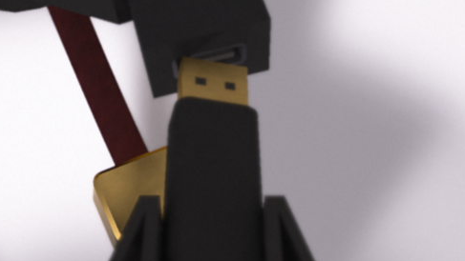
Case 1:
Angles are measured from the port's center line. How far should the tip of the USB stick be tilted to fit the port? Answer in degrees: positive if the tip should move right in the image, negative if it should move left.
-13°
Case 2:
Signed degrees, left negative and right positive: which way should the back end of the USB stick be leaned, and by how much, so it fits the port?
+13°
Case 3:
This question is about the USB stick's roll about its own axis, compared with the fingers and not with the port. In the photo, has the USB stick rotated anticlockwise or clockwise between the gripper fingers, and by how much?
It has rotated 13° clockwise between the fingers.
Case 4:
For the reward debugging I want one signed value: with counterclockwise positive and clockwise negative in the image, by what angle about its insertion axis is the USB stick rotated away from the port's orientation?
-17°
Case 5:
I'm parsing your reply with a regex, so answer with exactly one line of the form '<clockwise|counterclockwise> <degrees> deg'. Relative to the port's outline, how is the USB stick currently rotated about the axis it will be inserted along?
clockwise 17 deg
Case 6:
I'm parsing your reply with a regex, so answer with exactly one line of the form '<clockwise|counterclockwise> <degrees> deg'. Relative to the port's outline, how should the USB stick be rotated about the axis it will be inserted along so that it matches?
counterclockwise 17 deg
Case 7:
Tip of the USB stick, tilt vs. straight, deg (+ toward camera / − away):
-13°
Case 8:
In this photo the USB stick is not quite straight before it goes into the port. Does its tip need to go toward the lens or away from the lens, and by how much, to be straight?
Toward the lens, 13°
